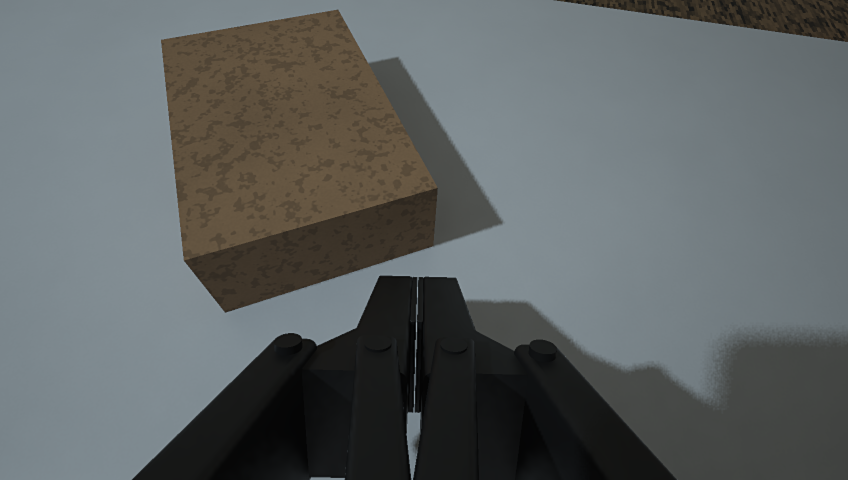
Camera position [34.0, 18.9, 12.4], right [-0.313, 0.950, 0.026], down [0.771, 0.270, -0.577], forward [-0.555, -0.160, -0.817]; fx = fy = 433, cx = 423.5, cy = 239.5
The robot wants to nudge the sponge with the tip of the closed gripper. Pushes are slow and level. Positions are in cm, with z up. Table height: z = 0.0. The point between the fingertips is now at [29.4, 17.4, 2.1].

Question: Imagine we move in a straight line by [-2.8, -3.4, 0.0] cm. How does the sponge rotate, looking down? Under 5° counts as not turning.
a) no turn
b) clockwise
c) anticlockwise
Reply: a

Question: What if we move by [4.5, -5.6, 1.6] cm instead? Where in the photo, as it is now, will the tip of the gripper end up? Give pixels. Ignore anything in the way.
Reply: [65, 396]

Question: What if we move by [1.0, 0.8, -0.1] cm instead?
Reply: [436, 363]

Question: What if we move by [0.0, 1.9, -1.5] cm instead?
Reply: [481, 360]
